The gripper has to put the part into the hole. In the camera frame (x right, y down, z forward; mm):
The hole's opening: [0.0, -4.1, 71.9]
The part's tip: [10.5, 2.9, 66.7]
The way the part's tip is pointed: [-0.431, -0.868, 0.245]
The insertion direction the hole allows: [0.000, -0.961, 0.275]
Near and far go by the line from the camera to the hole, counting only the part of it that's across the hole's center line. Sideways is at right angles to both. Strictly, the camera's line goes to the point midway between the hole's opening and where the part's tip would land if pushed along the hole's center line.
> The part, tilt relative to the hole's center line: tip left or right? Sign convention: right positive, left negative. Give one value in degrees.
-25
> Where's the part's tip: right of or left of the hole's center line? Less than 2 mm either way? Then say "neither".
right
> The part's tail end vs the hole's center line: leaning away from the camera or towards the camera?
away
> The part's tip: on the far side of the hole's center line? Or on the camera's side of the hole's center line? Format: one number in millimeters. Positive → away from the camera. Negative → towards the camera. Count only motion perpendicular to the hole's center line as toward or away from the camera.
-2.2
